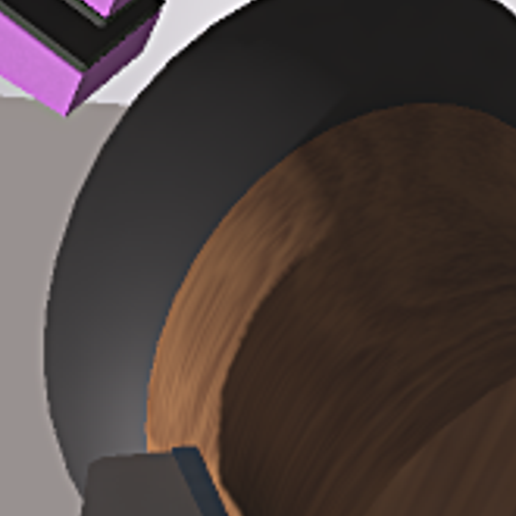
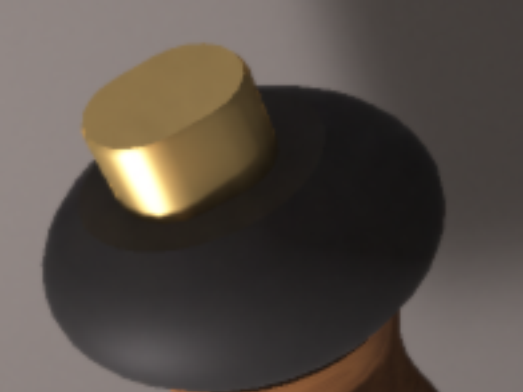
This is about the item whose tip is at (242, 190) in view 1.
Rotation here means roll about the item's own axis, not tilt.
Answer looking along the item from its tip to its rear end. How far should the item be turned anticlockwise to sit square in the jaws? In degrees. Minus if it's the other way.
-25
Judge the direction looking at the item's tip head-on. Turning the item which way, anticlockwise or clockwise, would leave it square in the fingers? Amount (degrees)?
25° clockwise
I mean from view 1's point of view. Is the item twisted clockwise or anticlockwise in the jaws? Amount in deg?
25° clockwise
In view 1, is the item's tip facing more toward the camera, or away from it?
away
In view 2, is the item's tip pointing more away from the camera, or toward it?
toward
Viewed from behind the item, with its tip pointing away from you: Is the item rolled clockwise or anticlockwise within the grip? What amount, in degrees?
25° clockwise
